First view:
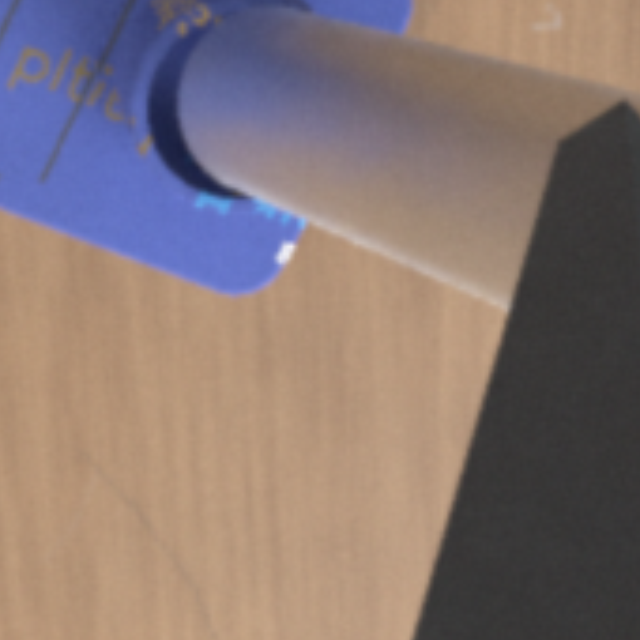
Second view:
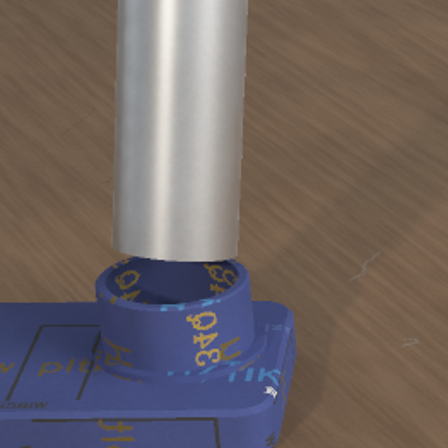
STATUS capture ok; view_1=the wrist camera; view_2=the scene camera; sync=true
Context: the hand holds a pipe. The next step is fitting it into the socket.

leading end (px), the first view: [267, 99]
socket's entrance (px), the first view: [245, 107]
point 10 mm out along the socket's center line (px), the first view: [264, 135]
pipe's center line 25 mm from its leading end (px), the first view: [364, 133]
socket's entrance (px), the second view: [172, 278]
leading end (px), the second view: [175, 250]
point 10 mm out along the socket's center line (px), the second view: [166, 222]
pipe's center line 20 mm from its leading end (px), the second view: [179, 131]
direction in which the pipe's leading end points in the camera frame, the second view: [-0.10, 0.95, 0.31]
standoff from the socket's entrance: 4.1 mm
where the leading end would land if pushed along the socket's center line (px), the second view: [177, 272]
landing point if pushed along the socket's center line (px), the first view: [259, 88]

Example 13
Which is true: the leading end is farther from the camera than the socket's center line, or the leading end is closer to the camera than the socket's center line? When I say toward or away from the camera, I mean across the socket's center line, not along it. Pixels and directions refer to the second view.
farther

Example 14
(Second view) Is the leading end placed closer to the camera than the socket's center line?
no

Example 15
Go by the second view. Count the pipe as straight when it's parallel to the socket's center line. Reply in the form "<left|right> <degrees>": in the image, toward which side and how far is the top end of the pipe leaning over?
right 8

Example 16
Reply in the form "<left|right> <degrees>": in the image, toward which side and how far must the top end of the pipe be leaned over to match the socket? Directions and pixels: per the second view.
left 8

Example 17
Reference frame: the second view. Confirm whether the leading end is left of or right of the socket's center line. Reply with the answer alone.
right

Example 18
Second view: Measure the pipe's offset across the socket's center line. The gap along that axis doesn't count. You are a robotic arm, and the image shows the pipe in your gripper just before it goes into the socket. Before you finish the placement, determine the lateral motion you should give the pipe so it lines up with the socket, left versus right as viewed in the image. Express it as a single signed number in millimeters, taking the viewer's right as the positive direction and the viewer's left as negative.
-1.0 mm

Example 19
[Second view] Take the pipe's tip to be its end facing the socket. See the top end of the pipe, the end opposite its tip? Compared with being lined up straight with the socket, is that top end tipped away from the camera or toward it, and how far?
Away from the camera, 12 degrees.

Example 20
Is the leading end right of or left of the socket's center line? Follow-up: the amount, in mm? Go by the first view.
1.7 mm right

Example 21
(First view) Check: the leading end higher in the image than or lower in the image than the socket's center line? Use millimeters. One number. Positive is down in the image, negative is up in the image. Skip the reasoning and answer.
-2.0
